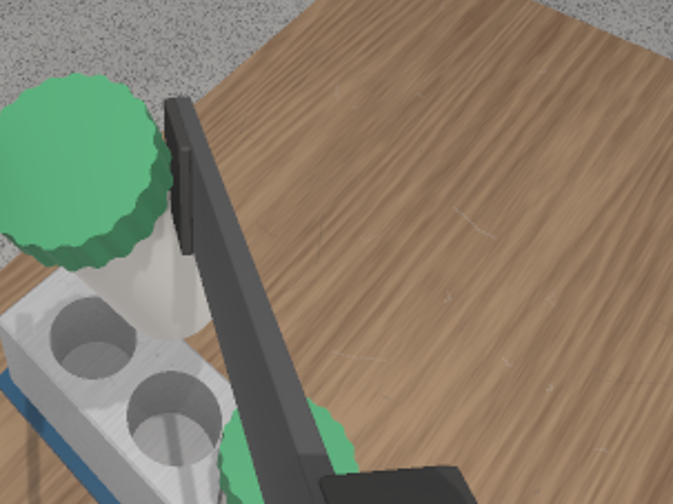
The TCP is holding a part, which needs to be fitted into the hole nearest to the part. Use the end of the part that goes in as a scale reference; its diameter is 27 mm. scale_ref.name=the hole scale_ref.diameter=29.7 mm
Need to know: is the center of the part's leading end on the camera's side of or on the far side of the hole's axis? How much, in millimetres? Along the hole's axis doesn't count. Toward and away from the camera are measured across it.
2.1 mm to the far side
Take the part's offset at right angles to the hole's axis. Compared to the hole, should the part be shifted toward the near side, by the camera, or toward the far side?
Toward the near side, 2.1 mm.
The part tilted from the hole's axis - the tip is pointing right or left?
right
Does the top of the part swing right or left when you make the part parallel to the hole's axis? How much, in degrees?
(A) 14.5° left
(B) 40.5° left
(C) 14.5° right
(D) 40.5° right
C
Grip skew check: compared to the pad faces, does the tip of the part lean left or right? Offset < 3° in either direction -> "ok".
right
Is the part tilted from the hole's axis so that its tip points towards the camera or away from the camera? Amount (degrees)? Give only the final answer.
14.1° away
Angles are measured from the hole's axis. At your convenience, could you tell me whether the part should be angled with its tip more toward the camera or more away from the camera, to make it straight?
Toward
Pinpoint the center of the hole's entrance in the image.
[174, 417]
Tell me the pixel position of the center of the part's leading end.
[170, 286]
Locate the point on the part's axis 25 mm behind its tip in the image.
[143, 253]
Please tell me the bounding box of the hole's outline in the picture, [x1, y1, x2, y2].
[127, 371, 222, 466]
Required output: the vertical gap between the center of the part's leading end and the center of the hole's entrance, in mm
75.3
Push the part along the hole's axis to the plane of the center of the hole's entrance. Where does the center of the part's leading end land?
[164, 409]
